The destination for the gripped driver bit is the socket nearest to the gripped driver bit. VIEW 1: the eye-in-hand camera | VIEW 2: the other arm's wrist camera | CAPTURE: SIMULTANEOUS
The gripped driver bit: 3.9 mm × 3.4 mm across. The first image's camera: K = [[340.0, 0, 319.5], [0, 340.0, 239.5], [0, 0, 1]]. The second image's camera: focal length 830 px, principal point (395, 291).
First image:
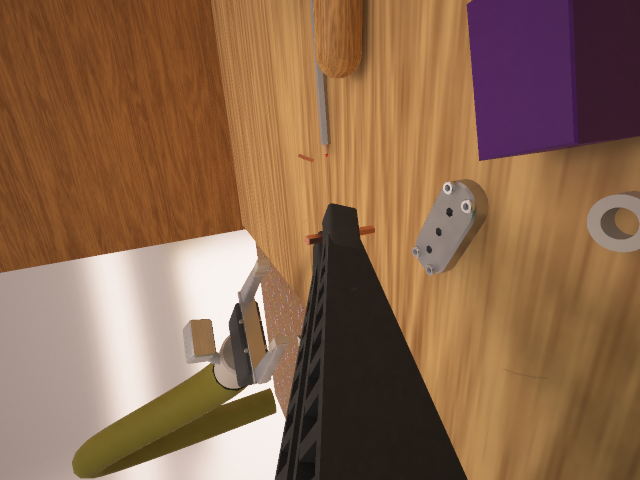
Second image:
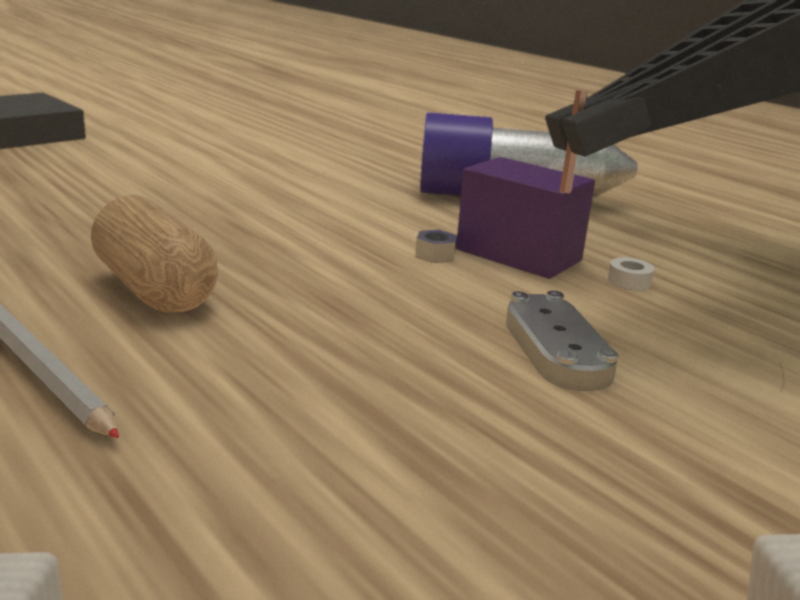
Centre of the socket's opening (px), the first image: (449, 212)
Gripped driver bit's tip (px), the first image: (372, 229)
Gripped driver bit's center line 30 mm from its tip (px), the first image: (311, 239)
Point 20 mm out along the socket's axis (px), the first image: (414, 219)
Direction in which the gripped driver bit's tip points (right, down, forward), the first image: [0.86, -0.14, 0.50]
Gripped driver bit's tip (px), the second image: (565, 192)
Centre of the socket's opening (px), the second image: (545, 311)
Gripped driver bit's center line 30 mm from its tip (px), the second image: (580, 97)
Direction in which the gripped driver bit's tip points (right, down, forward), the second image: [-0.11, 0.96, 0.26]
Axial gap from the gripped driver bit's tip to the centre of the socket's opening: 42.4 mm
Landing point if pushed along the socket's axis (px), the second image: (547, 311)
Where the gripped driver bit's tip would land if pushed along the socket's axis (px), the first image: (449, 213)
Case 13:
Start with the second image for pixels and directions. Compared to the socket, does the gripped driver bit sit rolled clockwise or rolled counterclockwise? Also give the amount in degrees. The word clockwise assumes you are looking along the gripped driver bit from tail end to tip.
Hard to tell from this view: probably between 14.0° clockwise and 24.0° counterclockwise. I'd look again from closer, or from another side.
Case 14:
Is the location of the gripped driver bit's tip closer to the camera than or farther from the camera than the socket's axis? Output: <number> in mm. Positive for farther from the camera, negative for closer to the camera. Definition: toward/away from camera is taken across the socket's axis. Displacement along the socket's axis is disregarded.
-0.1
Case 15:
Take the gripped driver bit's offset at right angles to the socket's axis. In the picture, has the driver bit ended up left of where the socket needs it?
No
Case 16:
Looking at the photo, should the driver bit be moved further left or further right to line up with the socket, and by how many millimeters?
Further left, 0.7 mm
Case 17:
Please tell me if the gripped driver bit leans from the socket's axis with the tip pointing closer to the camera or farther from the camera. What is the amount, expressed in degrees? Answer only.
Closer, 8.8°
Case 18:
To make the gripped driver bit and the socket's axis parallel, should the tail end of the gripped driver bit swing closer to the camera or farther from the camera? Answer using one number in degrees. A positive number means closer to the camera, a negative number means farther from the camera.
8.8
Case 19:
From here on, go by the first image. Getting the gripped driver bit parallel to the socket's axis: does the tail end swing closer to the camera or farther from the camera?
Farther
